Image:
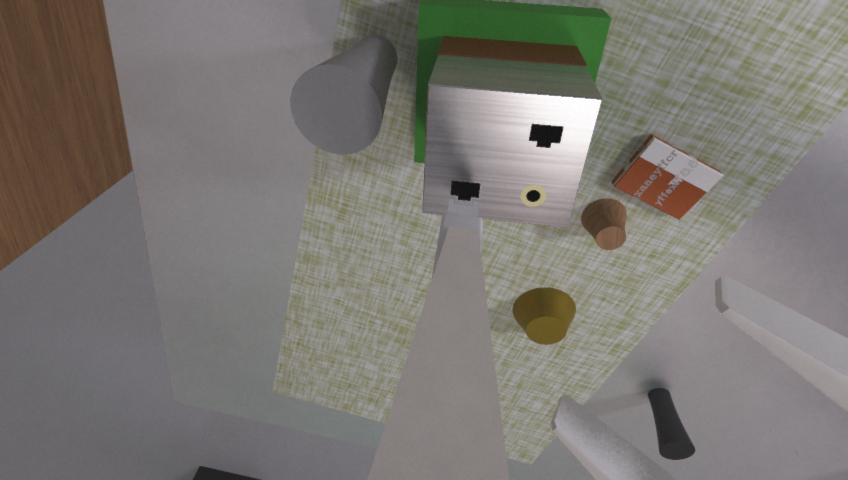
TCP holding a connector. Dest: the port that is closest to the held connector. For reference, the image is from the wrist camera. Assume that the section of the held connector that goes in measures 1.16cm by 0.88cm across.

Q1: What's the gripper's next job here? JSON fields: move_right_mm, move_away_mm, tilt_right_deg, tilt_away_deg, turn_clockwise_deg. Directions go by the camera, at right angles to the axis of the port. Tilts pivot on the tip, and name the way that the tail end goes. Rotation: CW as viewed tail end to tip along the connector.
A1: {"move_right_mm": 0.0, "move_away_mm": 0.0, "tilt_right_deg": 0, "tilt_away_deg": 0, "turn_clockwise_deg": 0}
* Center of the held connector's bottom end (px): (463, 207)
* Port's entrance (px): (465, 189)
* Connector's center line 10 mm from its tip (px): (461, 220)
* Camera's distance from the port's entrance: 20.2 cm
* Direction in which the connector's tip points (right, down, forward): [0.11, -0.57, 0.81]
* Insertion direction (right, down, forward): [0.12, -0.58, 0.81]
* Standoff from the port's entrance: 14 mm
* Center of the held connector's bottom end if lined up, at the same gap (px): (463, 207)
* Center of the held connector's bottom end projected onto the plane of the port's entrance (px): (465, 189)
